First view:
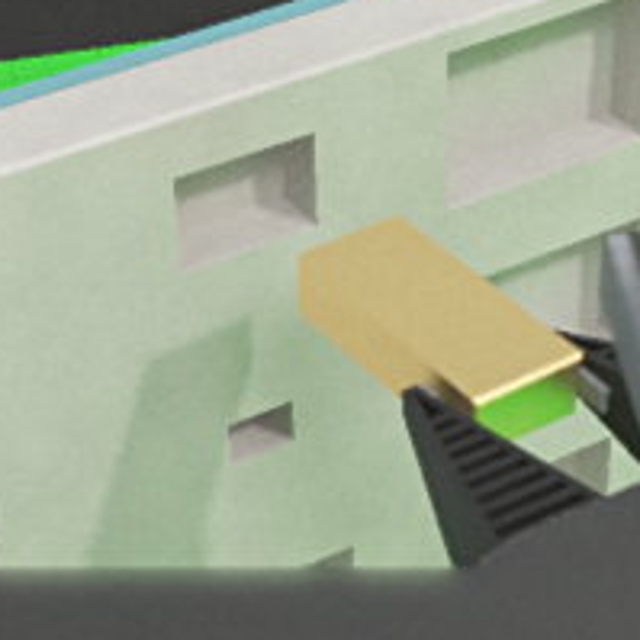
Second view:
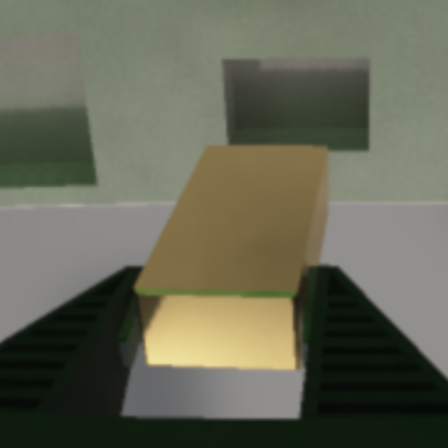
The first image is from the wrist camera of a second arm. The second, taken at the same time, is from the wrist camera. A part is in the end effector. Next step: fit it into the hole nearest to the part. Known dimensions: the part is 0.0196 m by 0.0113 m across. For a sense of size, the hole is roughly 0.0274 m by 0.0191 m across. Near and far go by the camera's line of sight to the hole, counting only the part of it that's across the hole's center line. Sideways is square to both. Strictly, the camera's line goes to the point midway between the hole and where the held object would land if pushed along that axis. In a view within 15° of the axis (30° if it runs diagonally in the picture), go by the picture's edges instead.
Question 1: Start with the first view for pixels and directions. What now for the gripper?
Swing the part's rear end 3° toward the viewer, pivoting on its tip. Shift the part 3.4 mm toward the bottom of the picture. Then slide it straight in.
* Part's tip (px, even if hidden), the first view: (346, 261)
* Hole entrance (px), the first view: (247, 203)
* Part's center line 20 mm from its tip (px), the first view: (420, 321)
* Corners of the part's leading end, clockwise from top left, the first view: (298, 254), (393, 216), (392, 267), (299, 305)
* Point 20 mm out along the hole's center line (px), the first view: (308, 256)
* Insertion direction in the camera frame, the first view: [-0.47, -0.47, 0.74]
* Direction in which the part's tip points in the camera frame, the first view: [-0.52, -0.48, 0.71]
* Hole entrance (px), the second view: (296, 105)
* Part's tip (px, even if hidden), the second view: (268, 176)
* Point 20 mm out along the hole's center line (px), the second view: (289, 148)
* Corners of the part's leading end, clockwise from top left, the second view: (211, 147), (324, 148), (325, 204), (215, 203)
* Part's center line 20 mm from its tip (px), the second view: (249, 232)
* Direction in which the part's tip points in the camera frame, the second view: [0.05, -0.53, 0.85]
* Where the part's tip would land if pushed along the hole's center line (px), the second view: (281, 114)
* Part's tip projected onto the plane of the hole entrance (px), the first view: (262, 189)
